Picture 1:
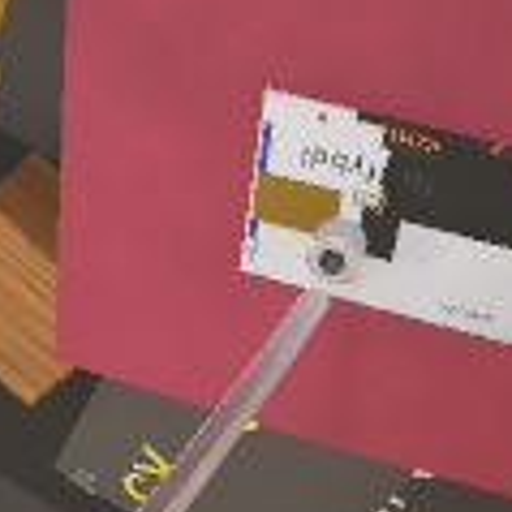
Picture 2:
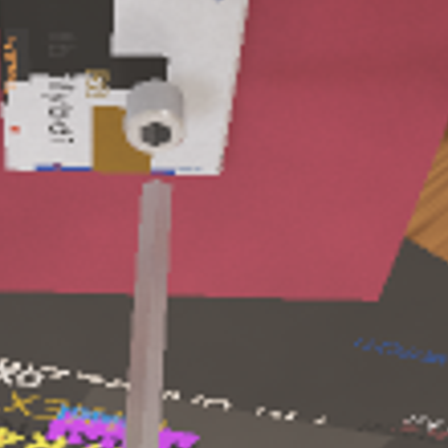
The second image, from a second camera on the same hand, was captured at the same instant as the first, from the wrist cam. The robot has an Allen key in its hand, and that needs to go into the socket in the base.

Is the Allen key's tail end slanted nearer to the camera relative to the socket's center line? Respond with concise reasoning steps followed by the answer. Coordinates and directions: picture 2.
If it were straight, the Allen key would be seen about 47° from end-on
It's seen about 54° from end-on
Its tail end leans 54 - 47 = 7° further from the camera, so its tip points nearer to the camera
Answer: no
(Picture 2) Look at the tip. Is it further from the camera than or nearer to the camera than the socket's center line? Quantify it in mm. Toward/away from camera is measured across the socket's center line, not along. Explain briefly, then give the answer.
Picture 2: tip at [156, 188], socket at [155, 134]
Picture 1: tip at [316, 298], socket at [331, 262]
Let g be the gap along the axis, d the offset away from picture 2's camera, and s the offset to the right in picture 2
s ≈ 0.0 mm
In picture 2 it looks 6.1 mm out along the axis: 0.7 g + 0.72 d = 6.1
In picture 1 it looks 0.0 mm across the axis (right is positive): -0.97 d + 0.24 s = 0.0
Solving: g = 8.7 mm, d = 0.0 mm
Answer: 0.0 mm
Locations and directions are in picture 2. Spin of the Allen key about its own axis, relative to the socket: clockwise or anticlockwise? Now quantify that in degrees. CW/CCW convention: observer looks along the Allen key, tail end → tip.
Unclear from this view: probably between 20° clockwise and 15° anticlockwise. I'd look again from closer, or from another side.
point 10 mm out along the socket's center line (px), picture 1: [314, 305]
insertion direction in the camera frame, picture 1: [0.41, -0.43, 0.80]
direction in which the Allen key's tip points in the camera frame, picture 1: [0.50, -0.35, 0.79]
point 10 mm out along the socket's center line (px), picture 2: [157, 197]
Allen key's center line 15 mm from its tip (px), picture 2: [150, 305]
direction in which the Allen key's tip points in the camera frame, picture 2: [0.07, -0.86, 0.51]
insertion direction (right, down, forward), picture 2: [0.01, -0.80, 0.60]
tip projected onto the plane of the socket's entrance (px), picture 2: [155, 134]
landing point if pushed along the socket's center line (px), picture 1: [331, 262]
